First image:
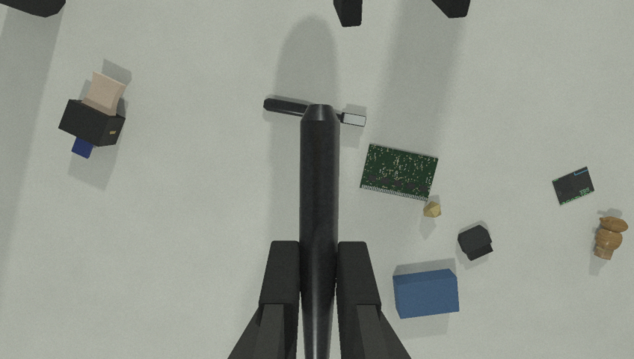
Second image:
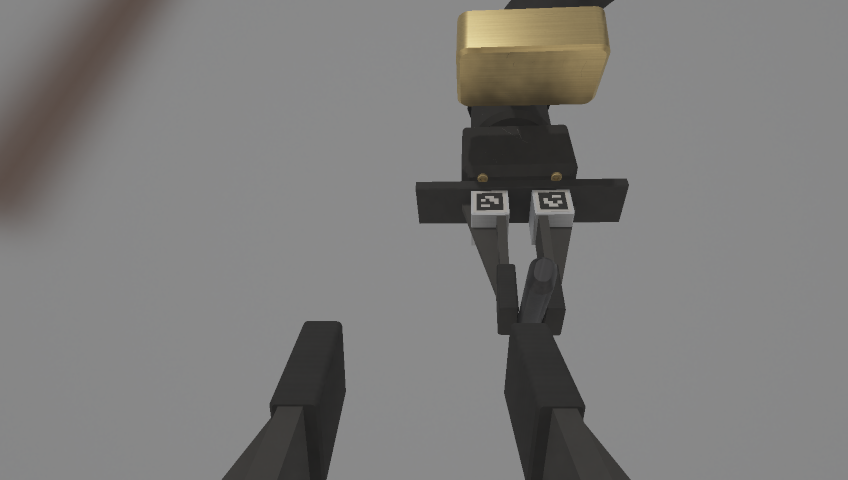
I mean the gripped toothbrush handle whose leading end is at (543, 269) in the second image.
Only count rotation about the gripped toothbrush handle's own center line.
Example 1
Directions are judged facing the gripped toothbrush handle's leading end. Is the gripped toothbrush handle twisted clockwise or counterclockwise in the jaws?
Clockwise
